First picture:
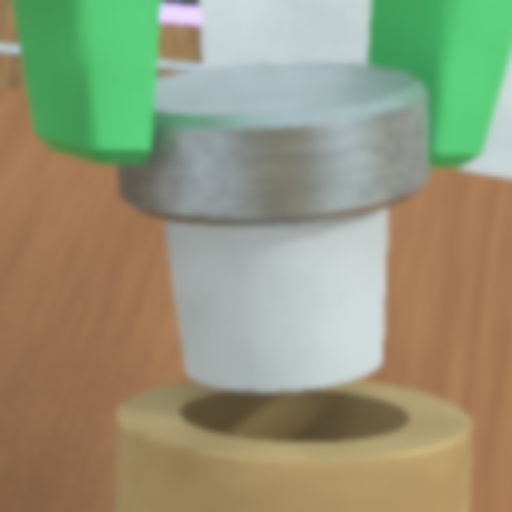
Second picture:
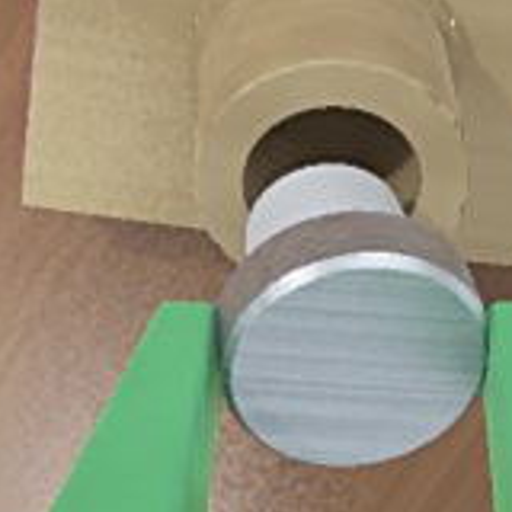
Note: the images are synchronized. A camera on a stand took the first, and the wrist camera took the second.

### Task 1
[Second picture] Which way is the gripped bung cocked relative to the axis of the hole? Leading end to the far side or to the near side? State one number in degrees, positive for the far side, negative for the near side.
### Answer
+1
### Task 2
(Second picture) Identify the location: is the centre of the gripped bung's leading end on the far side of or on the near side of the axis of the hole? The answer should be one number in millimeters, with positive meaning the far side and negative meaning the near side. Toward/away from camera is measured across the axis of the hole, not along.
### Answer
+4
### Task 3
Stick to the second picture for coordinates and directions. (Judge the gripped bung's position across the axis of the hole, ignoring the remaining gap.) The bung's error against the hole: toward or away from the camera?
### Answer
Away
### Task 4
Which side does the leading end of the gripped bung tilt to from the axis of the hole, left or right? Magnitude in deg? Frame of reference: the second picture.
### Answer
Left, 6°
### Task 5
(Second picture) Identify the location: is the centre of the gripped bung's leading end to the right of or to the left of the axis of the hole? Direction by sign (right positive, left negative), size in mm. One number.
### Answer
-1
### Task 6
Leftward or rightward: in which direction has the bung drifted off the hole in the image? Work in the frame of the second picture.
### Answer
Leftward
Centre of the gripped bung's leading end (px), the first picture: [283, 362]
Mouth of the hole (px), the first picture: [294, 414]
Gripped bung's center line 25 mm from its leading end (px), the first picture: [269, 96]
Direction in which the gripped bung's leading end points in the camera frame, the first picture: [0.05, 0.95, 0.30]
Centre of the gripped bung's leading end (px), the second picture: [324, 231]
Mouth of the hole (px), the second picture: [331, 183]
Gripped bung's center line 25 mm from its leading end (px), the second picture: [358, 366]
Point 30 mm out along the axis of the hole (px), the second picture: [344, 347]
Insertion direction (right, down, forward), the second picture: [-0.05, -0.49, 0.87]
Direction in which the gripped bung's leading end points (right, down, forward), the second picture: [-0.15, -0.46, 0.87]
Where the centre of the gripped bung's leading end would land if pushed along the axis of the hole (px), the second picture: [323, 212]
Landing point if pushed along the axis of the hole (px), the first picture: [282, 403]
